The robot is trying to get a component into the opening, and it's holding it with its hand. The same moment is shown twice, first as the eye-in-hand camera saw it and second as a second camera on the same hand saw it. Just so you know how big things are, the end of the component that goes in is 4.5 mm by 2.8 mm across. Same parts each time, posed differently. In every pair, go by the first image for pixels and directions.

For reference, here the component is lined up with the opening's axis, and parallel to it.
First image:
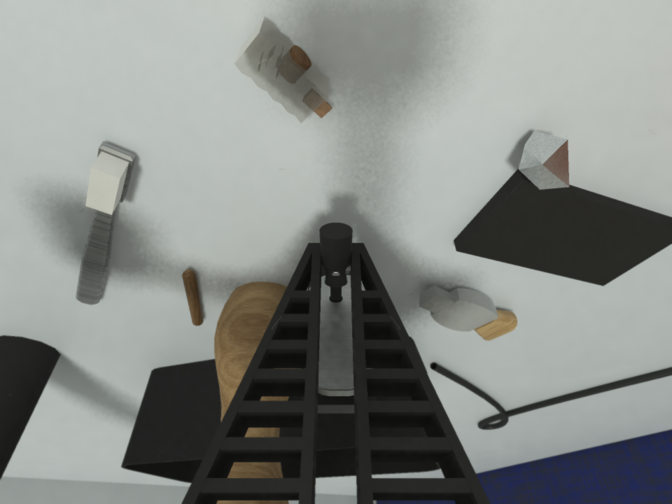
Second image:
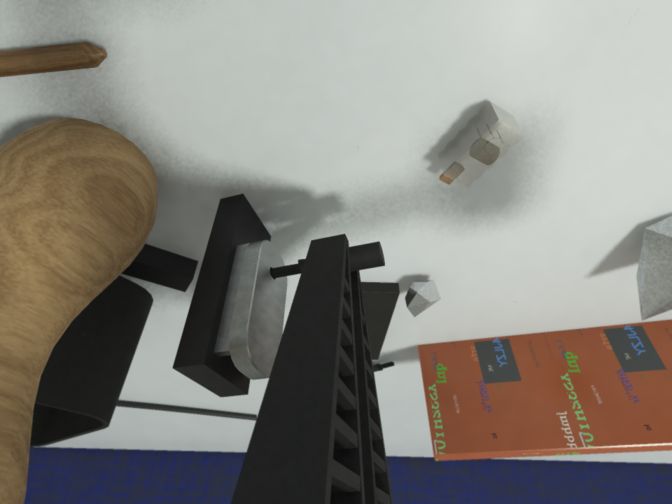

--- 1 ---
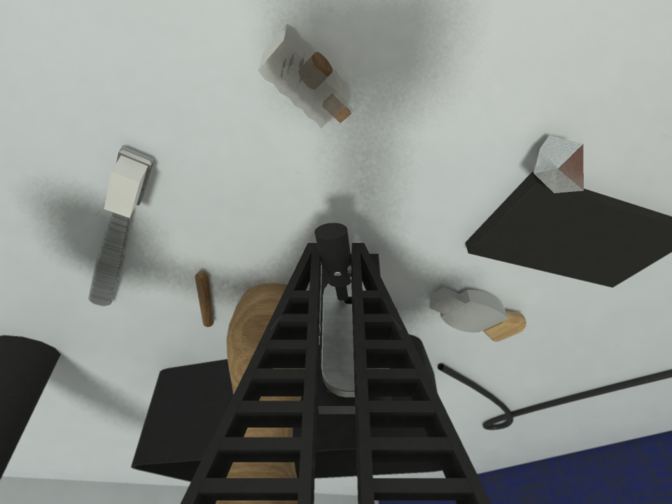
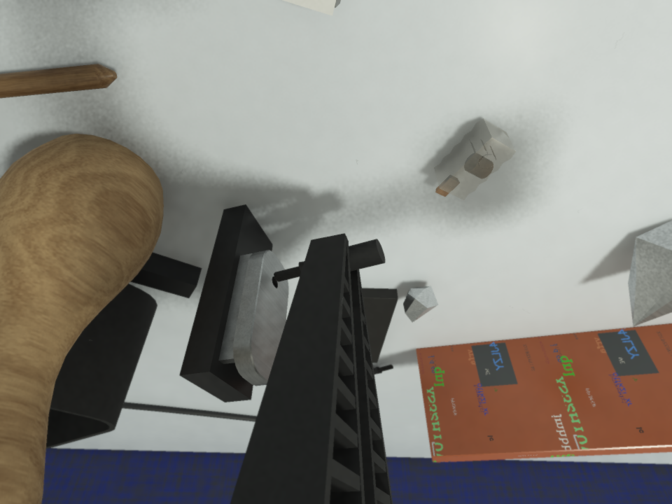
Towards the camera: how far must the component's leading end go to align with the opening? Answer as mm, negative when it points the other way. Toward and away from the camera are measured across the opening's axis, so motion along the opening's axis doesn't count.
0
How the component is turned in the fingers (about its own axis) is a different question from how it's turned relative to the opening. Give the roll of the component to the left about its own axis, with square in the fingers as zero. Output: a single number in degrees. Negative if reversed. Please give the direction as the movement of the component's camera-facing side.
0
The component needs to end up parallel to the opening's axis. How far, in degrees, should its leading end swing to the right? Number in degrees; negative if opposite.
-6
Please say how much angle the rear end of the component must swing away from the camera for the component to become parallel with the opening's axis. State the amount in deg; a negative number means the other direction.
+1

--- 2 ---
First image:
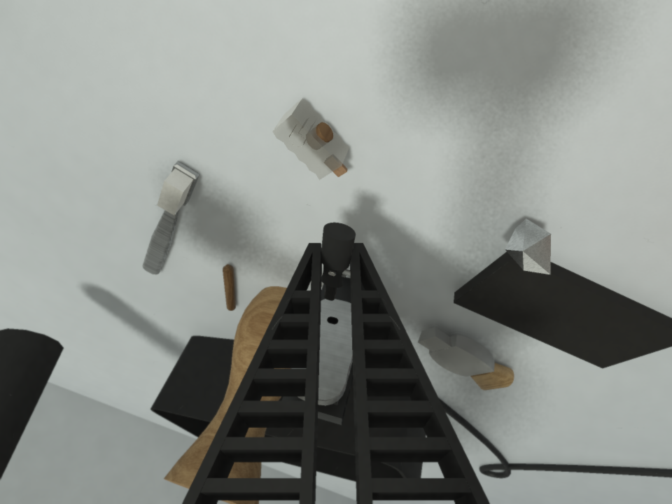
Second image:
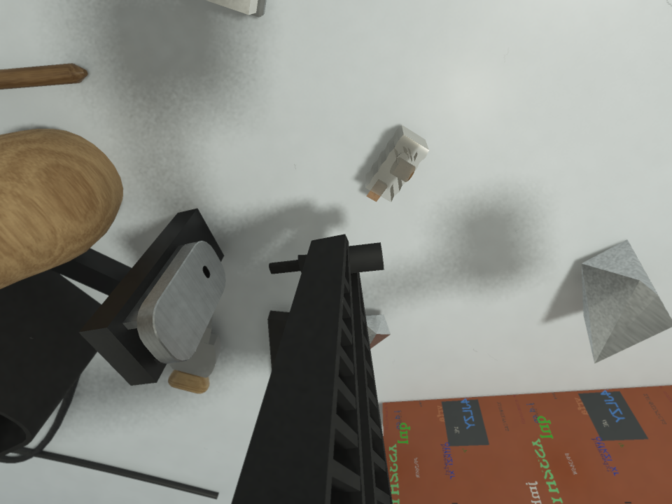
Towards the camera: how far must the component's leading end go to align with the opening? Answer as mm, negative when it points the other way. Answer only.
-5
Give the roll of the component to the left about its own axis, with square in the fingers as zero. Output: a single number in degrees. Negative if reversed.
+17
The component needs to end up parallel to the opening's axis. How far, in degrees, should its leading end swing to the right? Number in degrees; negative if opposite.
+5
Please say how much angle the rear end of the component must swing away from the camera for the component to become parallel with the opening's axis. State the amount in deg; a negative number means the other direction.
+1

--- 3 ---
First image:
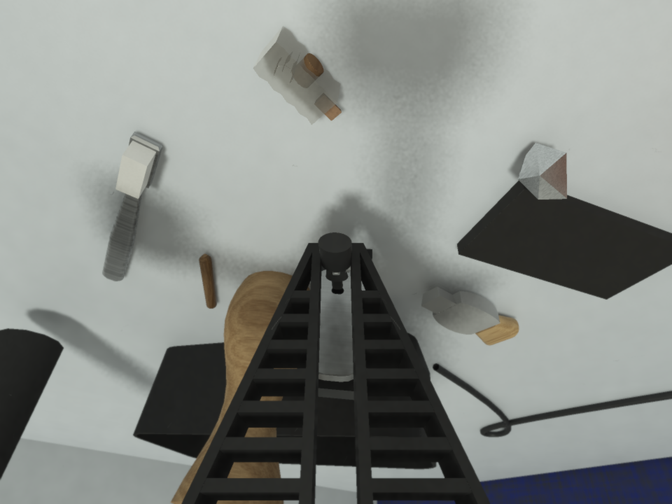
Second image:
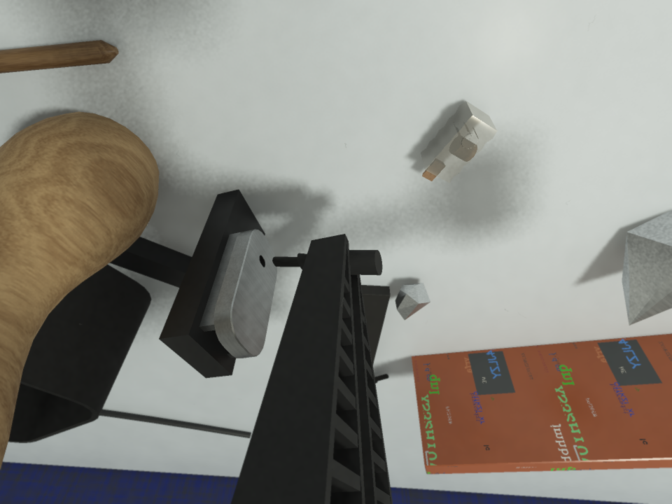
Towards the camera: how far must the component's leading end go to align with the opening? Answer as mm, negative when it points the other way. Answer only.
-2
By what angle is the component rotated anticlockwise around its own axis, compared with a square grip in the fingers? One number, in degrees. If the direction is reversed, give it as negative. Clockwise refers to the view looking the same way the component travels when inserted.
-3
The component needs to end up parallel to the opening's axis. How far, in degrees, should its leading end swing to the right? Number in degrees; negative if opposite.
-1
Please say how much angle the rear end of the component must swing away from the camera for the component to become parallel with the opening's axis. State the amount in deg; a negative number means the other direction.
+13

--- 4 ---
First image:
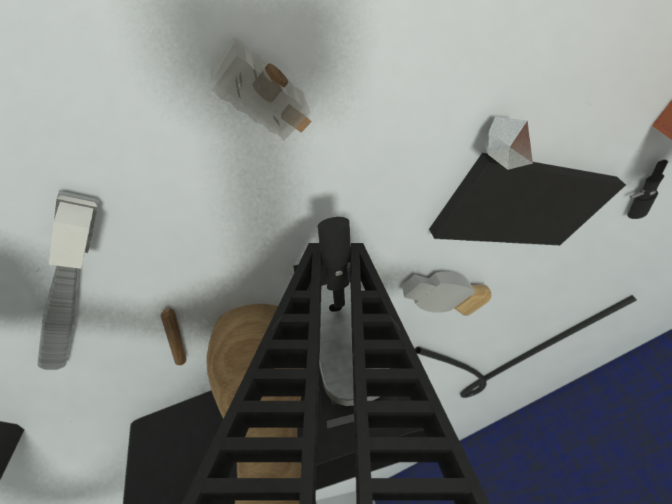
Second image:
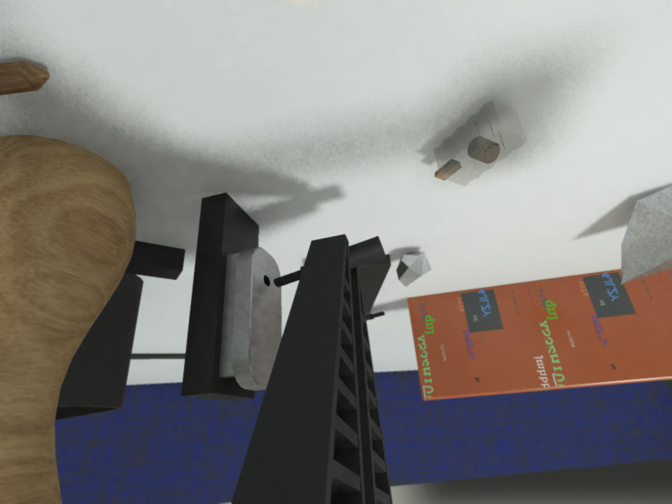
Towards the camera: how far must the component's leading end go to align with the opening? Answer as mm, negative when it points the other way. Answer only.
-1
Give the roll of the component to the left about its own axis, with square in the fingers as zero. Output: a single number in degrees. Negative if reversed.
-17
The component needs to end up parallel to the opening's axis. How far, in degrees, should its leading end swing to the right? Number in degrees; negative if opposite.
-3
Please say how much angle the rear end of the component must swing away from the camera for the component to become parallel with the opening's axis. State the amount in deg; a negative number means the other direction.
-9

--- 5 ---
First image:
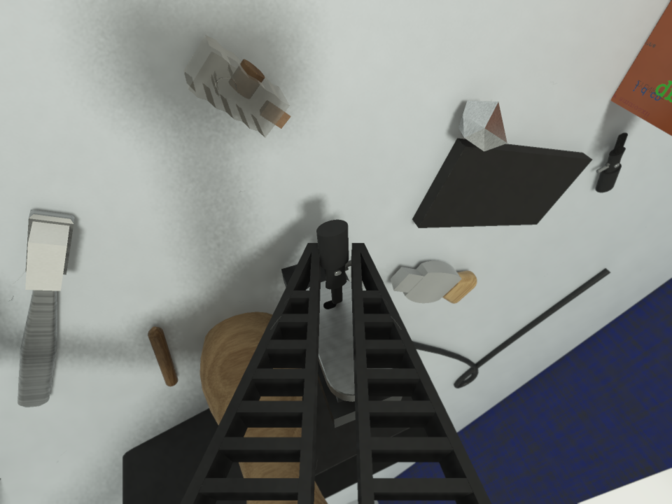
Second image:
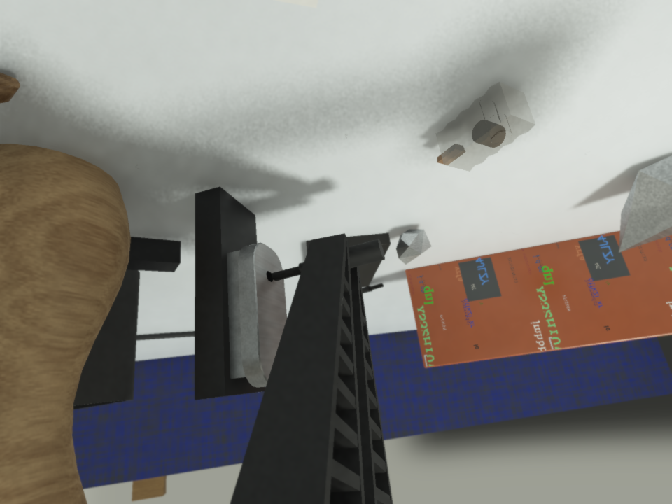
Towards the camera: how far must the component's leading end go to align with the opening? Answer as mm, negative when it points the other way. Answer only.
+2
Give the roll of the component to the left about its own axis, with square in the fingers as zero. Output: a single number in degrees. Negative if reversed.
-23
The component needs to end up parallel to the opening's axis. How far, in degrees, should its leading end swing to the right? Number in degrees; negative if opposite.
-1
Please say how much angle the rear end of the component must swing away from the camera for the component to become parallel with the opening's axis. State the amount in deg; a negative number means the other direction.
-2
